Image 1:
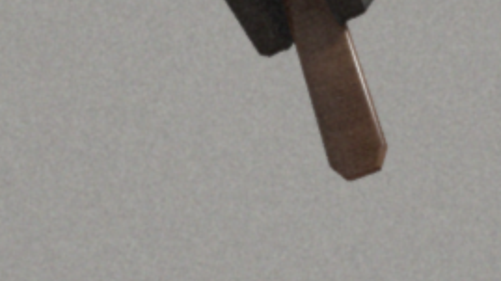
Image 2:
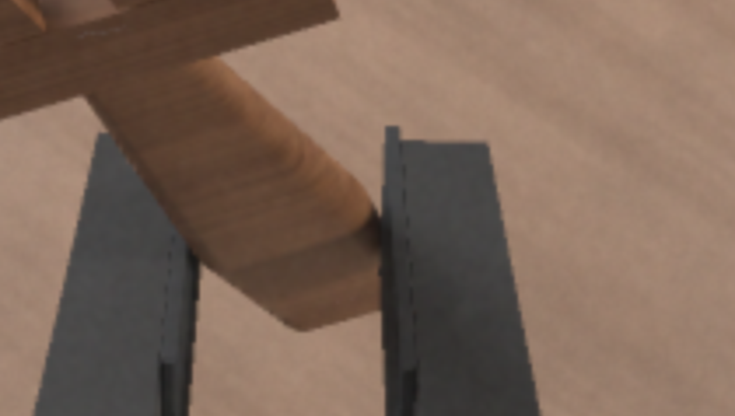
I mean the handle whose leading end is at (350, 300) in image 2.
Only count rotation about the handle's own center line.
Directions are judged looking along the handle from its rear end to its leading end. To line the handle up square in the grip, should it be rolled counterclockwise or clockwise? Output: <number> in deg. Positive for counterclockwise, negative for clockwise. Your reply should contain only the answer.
-17
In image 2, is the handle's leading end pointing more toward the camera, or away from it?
Away
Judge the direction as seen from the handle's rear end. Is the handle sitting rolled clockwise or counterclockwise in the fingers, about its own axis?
Counterclockwise
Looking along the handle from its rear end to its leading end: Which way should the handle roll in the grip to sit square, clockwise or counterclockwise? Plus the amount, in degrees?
Clockwise, 17°
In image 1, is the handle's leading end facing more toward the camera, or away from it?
Toward
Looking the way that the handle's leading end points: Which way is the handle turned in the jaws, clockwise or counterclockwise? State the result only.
Counterclockwise
